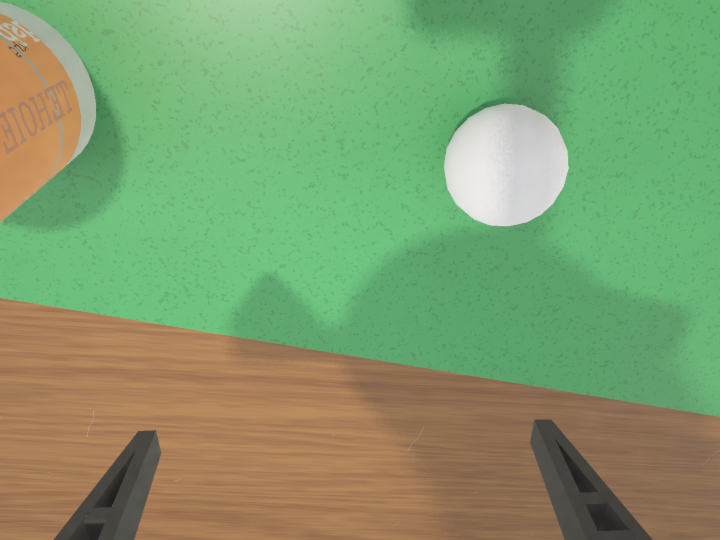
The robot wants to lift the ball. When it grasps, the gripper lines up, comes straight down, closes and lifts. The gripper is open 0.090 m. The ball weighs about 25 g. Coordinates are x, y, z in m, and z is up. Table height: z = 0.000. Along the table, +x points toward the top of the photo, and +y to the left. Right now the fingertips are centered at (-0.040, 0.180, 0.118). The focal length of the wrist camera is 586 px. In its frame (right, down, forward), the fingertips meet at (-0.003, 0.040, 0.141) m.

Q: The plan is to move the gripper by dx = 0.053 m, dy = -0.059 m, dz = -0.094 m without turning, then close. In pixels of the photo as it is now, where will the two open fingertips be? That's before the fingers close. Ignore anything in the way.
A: (383, 112) and (648, 109)

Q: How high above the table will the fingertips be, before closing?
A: 0.024 m

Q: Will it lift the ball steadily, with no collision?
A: No.

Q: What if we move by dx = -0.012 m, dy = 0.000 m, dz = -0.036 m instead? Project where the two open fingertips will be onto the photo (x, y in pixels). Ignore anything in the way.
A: (196, 381) and (492, 373)

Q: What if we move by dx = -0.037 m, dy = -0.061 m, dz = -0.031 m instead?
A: (398, 448) and (676, 440)

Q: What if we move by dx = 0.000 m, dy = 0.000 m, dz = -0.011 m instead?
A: (171, 409) and (521, 400)

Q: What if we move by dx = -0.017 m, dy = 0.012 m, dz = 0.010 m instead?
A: (107, 528) and (484, 516)

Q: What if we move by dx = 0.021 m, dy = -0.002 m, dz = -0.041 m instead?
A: (191, 279) and (508, 272)
